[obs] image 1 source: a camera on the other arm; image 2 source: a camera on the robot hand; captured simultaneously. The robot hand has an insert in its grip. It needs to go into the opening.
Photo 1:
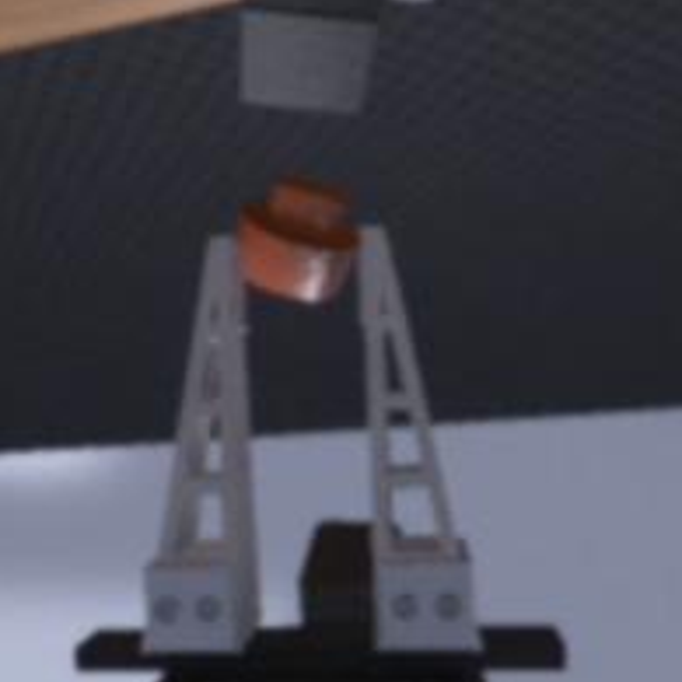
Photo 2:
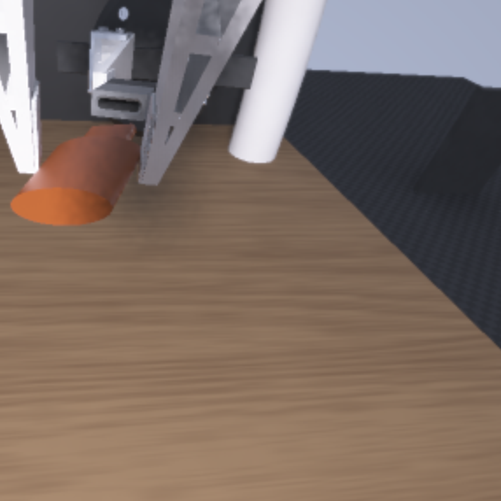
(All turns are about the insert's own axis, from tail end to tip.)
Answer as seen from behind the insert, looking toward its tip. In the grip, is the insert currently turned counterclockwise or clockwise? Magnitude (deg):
counterclockwise, 14°
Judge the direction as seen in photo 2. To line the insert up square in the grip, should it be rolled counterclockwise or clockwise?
clockwise
